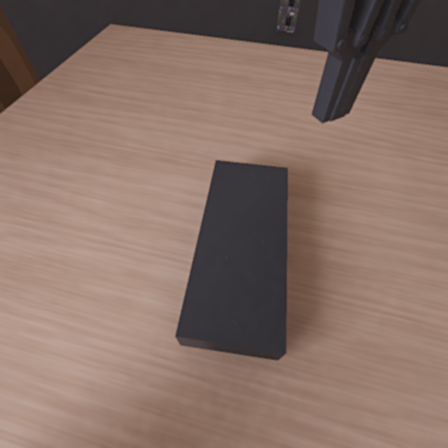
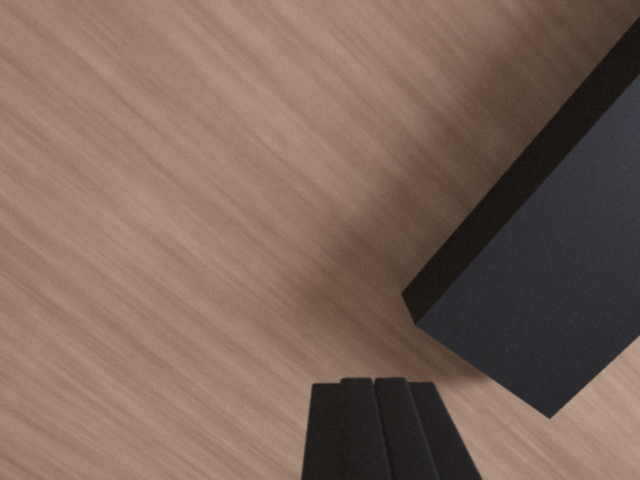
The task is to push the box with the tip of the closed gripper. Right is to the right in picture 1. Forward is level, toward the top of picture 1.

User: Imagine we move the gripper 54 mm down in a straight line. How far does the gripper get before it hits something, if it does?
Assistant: All the way
